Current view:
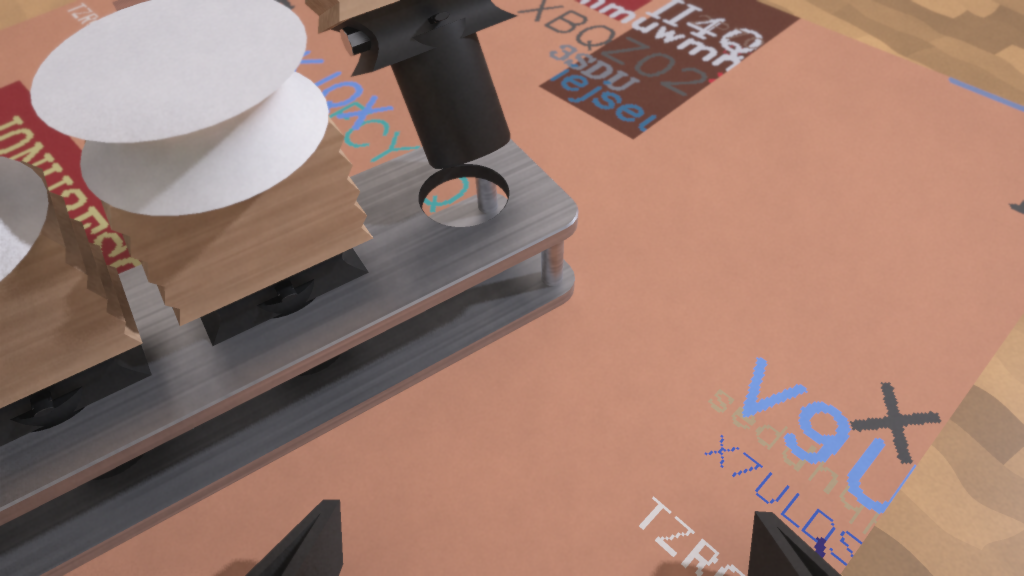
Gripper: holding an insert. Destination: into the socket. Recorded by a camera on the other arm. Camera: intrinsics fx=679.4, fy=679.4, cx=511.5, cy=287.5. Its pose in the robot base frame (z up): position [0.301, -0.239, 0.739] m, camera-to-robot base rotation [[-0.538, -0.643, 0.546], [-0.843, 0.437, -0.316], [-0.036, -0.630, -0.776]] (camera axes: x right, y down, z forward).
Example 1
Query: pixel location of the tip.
x=471, y=152
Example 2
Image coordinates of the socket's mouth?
x=463, y=194
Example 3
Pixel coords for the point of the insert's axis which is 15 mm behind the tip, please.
x=445, y=80
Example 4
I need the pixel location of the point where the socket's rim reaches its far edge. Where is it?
x=460, y=165
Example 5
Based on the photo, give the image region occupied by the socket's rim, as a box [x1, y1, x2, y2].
[419, 164, 507, 225]
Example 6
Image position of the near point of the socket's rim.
x=467, y=225
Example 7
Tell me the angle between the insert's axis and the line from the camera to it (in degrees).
79°
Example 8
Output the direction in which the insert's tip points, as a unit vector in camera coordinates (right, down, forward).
[0.32, 0.87, 0.38]
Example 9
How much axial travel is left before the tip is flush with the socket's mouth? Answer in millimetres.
8.0 mm
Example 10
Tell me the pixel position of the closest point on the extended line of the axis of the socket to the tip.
x=460, y=164
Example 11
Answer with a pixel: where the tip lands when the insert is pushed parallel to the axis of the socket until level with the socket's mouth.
x=474, y=181
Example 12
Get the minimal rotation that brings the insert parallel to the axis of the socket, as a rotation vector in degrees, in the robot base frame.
[1, -32, 0]
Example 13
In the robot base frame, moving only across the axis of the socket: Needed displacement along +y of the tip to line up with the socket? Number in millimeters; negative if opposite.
+3.7
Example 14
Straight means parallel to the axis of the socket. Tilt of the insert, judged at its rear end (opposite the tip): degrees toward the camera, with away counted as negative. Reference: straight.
-29°
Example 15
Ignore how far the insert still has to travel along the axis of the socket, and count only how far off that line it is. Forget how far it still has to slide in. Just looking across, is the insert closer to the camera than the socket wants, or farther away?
farther away
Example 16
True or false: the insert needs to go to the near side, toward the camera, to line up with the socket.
True
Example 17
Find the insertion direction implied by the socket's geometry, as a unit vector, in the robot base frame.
[0.00, 0.00, -1.00]
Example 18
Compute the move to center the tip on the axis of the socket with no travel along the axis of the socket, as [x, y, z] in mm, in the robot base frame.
[-2.0, 3.7, 0.0]
